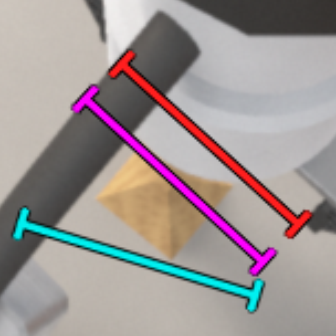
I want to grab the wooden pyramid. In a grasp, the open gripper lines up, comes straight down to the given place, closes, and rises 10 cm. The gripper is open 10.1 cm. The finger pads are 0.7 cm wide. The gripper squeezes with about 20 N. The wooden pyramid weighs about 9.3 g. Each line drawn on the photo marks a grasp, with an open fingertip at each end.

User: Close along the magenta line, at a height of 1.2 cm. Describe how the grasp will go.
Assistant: It slips out of the fingers as they lift.
